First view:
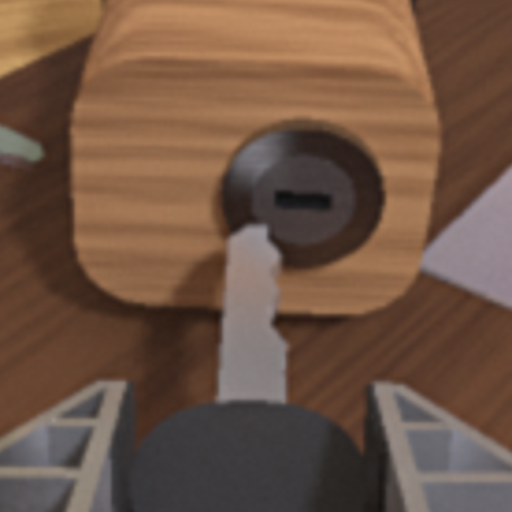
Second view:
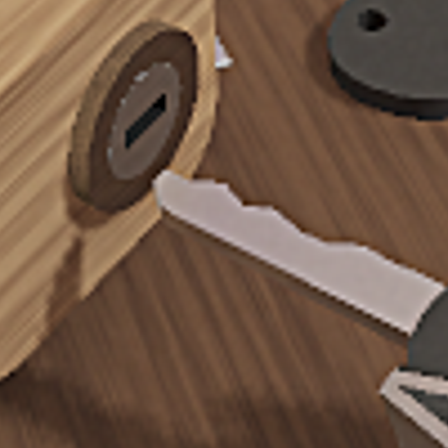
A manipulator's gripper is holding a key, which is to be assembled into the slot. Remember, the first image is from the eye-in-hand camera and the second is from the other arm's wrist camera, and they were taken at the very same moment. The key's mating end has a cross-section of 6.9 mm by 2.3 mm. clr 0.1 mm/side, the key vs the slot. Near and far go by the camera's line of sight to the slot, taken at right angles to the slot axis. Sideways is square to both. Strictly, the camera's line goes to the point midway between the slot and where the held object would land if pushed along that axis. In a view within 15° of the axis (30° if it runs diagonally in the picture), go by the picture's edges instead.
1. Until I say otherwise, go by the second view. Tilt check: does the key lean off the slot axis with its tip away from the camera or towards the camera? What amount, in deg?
0°

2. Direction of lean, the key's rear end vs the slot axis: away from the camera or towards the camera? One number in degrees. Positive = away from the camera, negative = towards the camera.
0

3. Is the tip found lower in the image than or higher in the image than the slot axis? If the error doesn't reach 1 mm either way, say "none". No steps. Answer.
lower

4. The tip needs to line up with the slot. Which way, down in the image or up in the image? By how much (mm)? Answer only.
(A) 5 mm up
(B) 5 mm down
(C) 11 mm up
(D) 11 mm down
A

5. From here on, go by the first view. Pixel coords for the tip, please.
[258, 233]

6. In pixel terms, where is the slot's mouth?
[303, 200]

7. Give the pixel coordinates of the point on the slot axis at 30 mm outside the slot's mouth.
[308, 352]

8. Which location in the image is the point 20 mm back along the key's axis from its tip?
[254, 335]

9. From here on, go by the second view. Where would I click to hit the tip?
[160, 183]

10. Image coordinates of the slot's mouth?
[144, 121]

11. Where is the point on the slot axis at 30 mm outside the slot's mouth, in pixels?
[385, 236]

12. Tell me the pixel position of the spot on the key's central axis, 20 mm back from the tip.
[321, 264]

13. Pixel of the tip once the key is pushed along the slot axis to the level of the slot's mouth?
[115, 161]

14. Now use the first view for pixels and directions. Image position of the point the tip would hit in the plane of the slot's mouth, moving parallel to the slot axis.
[259, 207]

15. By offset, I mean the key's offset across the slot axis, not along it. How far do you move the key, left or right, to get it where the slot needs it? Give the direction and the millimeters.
5 mm right
